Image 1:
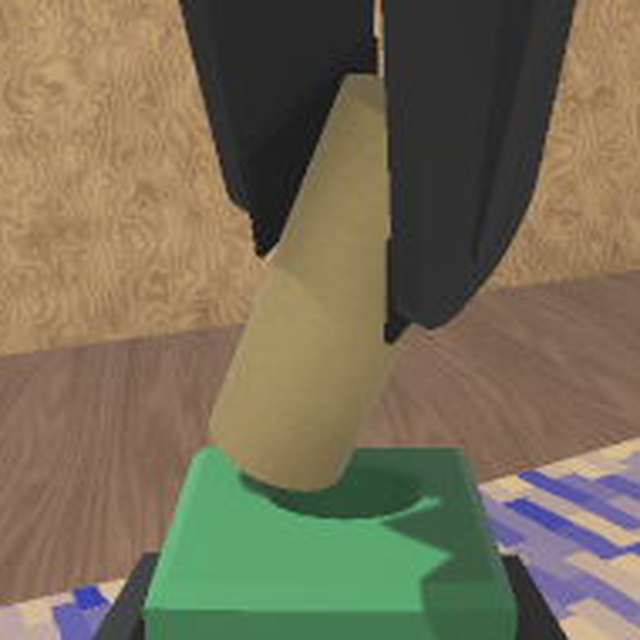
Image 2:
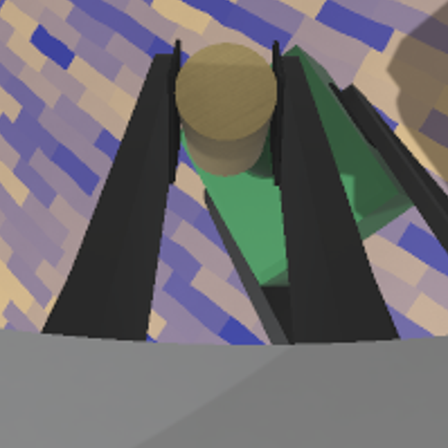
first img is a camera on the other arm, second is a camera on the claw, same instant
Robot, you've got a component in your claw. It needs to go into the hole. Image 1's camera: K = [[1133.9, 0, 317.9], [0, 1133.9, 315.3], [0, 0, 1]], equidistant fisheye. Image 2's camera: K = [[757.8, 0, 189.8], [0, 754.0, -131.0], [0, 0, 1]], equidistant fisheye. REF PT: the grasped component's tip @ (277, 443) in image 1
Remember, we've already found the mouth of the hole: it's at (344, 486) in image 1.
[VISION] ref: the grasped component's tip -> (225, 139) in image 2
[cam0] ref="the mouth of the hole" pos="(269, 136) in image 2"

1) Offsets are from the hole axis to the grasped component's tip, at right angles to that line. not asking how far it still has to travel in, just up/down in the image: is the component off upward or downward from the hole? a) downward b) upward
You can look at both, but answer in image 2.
a
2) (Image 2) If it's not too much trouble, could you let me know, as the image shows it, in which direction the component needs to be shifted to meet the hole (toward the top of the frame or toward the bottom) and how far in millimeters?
Toward the top of the frame, 4.2 mm
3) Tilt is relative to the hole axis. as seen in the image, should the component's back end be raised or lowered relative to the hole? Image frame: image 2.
it should be lowered.
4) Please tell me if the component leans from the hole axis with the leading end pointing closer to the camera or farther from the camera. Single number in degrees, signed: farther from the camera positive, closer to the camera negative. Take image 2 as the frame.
23
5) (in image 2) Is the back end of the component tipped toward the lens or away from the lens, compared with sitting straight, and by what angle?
Toward the lens, 23°
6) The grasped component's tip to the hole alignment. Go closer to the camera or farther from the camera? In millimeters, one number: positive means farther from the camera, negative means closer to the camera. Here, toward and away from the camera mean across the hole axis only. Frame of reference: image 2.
-7.1
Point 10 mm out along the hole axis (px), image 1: (345, 397)
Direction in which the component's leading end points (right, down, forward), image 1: [-0.35, 0.83, 0.43]
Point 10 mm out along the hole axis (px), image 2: (250, 127)
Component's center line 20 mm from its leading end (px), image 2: (225, 118)
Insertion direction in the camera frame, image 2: [0.46, 0.48, 0.75]
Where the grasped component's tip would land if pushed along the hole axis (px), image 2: (232, 142)
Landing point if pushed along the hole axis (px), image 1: (277, 473)
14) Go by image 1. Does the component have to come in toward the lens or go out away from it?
in
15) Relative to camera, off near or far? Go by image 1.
Far
